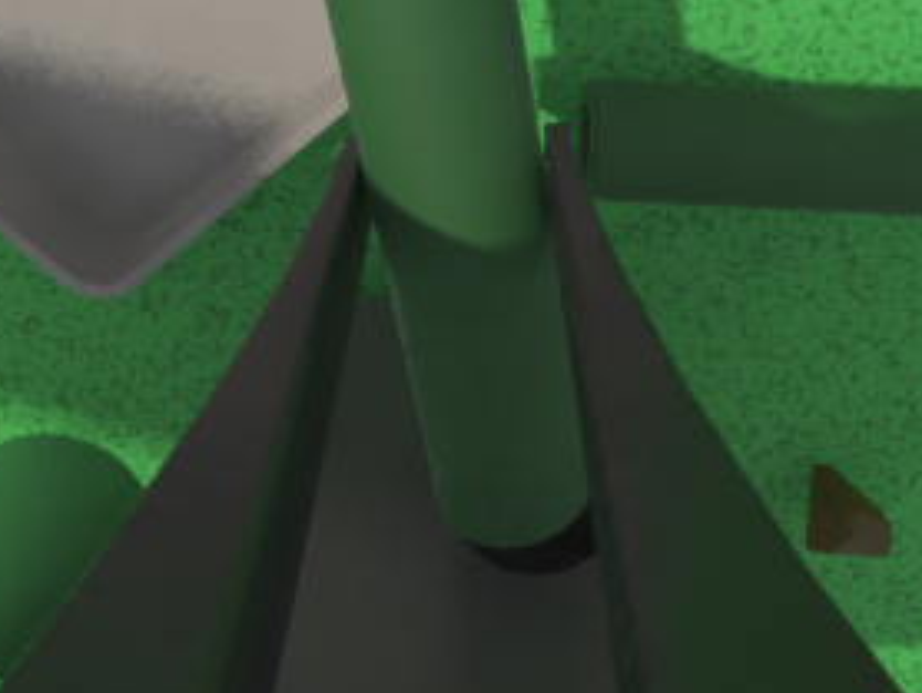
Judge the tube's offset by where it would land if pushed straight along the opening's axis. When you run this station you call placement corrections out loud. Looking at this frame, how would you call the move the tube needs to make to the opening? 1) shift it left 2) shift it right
2

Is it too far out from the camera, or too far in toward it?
Too far in toward the camera, 3.6 mm.

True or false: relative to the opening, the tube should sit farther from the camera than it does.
True

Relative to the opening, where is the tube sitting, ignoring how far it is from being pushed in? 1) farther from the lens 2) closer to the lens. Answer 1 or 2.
2

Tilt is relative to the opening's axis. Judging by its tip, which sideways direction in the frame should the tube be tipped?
Left
